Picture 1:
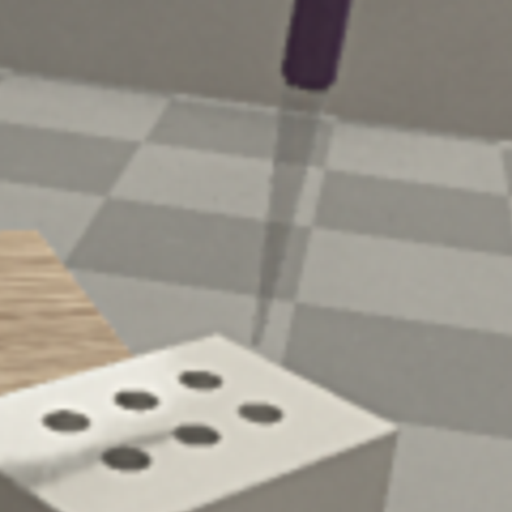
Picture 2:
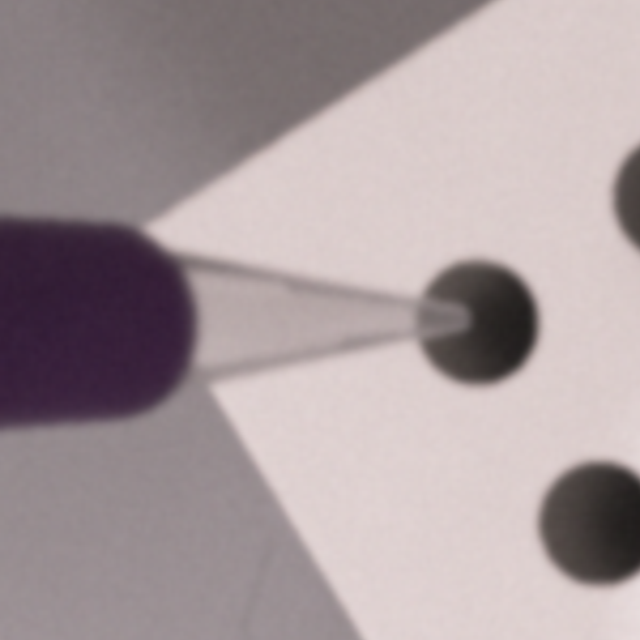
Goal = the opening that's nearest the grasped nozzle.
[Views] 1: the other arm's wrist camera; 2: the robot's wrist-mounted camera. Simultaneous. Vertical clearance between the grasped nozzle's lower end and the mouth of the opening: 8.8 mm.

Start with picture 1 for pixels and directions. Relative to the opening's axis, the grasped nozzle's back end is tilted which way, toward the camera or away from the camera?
Away
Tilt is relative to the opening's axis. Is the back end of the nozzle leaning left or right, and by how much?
Right, 4°
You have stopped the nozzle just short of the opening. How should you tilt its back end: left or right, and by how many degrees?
Left, 4°
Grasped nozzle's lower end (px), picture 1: (255, 344)
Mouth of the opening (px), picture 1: (260, 413)
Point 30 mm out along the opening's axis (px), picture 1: (292, 170)
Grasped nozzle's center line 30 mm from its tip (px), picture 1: (305, 89)
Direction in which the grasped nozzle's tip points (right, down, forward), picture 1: [-0.18, 0.92, 0.35]
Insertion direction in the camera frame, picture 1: [-0.12, 0.90, 0.42]
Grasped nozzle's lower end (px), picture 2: (459, 318)
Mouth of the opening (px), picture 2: (477, 322)
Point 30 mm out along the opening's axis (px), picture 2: (245, 277)
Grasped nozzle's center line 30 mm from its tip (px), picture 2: (125, 321)
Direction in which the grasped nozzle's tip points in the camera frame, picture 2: [0.16, -0.11, 0.98]
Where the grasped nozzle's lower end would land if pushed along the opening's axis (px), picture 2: (512, 328)
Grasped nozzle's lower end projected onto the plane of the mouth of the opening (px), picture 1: (246, 412)
